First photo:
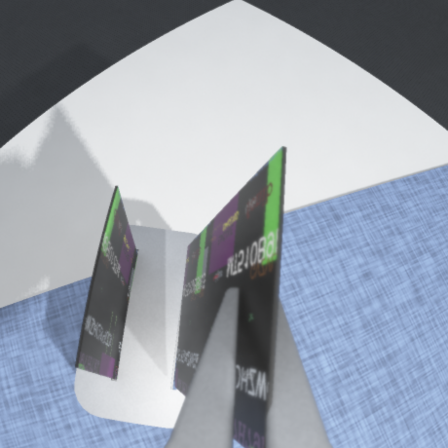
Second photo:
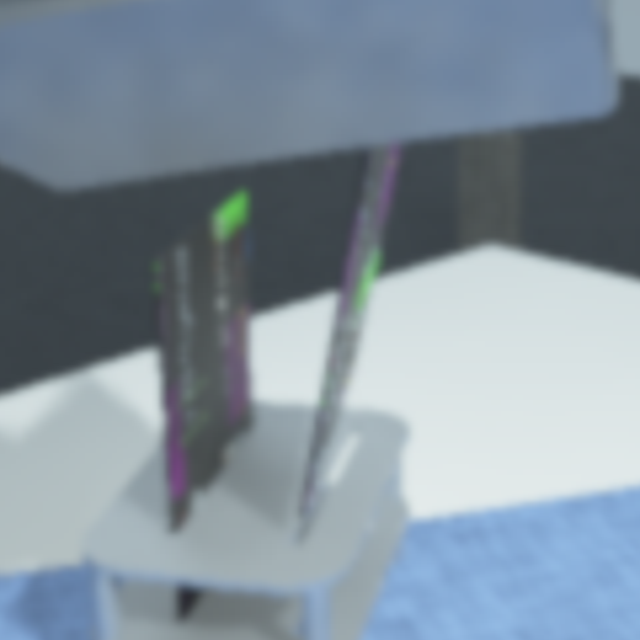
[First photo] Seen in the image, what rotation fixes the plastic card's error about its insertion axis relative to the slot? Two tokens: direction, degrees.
clockwise 3
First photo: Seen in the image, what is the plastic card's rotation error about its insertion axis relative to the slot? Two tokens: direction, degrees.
anticlockwise 3
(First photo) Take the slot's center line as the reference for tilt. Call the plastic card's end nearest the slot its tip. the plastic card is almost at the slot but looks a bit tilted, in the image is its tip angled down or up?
its tip is angled up.
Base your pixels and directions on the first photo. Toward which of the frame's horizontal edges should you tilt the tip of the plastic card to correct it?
Toward the bottom edge
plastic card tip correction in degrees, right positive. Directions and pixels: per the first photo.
12
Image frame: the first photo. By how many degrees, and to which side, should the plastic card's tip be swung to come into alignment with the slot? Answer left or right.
12 degrees, right
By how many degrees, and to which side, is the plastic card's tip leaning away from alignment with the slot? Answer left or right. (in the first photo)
12 degrees, left
